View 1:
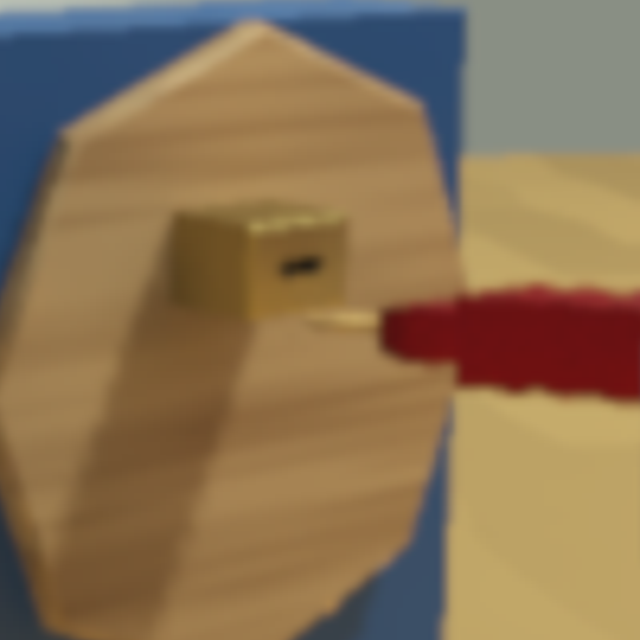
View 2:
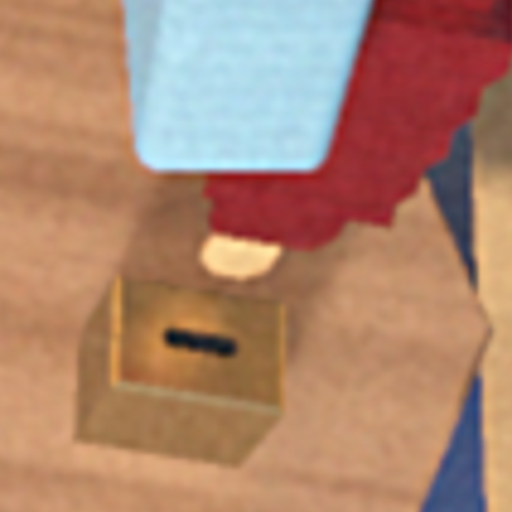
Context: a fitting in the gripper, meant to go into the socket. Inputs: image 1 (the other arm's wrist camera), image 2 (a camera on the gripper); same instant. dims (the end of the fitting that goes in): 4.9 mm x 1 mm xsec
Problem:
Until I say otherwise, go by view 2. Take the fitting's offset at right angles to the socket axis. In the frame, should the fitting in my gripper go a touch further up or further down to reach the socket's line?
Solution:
down
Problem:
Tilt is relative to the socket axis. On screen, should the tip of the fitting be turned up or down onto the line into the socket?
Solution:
down
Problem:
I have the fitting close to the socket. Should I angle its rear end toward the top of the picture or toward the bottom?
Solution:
Top
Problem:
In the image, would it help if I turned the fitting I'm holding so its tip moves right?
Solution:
No
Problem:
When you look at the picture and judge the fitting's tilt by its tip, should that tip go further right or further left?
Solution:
The tip should go further left.
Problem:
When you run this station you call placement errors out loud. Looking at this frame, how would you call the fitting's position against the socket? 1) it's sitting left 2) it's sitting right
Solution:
2
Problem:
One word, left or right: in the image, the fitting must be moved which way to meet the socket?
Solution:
left
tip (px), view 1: [314, 320]
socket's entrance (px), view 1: [301, 266]
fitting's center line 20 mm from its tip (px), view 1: [488, 334]
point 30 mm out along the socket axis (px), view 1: [546, 316]
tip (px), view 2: [228, 271]
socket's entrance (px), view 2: [200, 342]
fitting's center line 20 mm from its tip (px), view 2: [297, 161]
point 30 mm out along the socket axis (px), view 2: [340, 148]
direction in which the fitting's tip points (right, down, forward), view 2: [-0.09, 0.46, 0.88]
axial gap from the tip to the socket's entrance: 3 mm
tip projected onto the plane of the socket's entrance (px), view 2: [215, 289]
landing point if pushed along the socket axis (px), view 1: [291, 315]
